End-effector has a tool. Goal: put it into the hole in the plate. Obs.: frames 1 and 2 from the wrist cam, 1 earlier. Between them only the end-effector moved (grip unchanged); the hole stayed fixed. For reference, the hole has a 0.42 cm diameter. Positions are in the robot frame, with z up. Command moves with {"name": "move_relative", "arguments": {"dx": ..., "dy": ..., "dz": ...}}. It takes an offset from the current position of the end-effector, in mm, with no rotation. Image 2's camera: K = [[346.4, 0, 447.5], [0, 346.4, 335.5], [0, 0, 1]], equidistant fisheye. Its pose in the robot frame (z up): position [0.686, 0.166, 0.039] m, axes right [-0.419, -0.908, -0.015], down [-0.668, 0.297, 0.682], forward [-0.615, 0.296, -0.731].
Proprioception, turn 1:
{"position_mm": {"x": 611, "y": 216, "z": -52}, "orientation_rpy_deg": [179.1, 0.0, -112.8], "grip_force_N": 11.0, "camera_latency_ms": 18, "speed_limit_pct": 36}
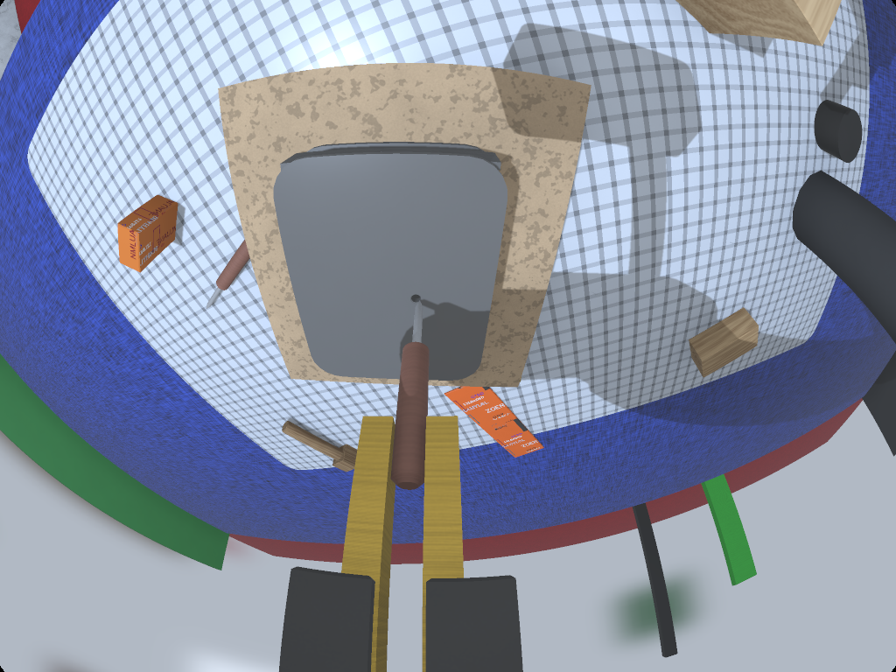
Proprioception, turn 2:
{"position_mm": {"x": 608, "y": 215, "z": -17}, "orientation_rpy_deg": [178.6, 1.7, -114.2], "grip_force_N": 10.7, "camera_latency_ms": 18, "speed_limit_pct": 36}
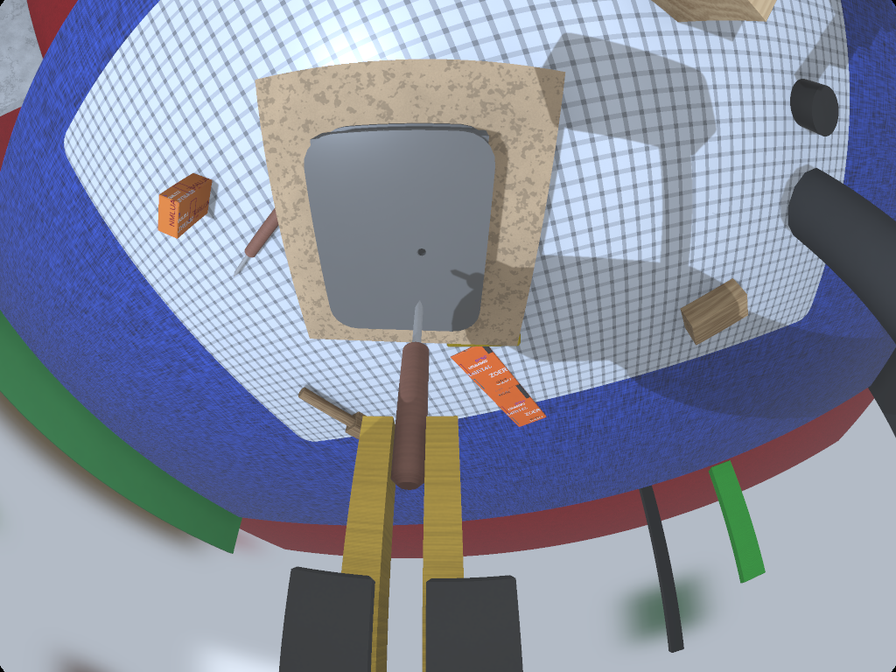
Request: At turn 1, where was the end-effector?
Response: {"x": 611, "y": 216, "z": -52}

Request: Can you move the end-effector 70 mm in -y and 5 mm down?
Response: {"name": "move_relative", "arguments": {"dx": 0, "dy": -70, "dz": -5}}

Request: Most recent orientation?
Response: [178.6, 1.7, -114.2]
